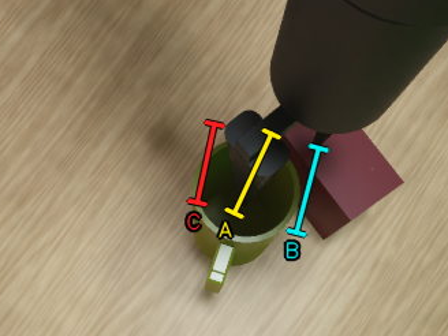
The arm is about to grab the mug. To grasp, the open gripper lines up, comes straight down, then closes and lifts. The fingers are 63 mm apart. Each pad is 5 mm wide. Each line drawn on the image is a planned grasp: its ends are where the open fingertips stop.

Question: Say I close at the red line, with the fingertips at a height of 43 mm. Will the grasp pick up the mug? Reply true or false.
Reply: false
